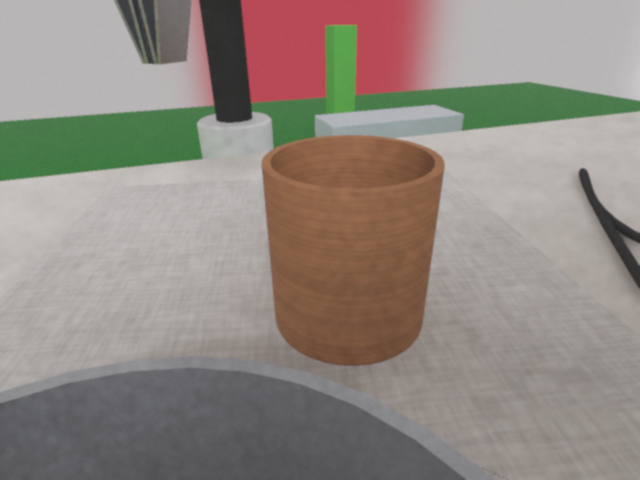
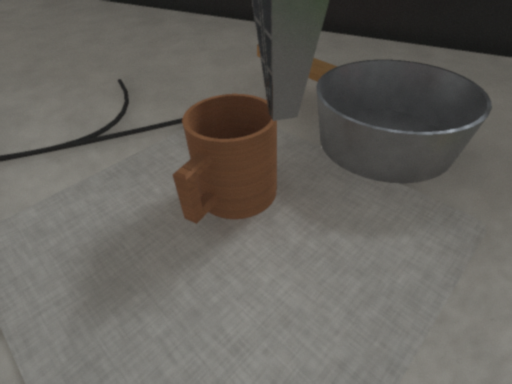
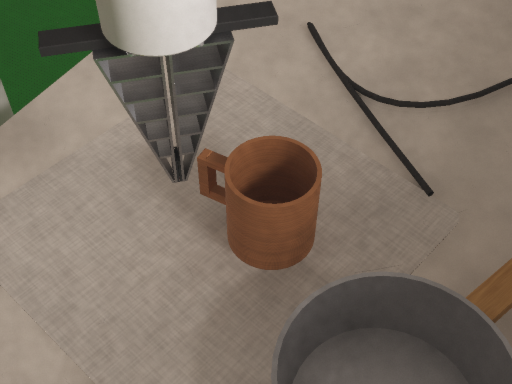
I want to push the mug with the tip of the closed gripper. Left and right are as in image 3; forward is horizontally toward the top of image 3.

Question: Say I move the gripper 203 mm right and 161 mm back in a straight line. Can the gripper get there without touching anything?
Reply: Yes
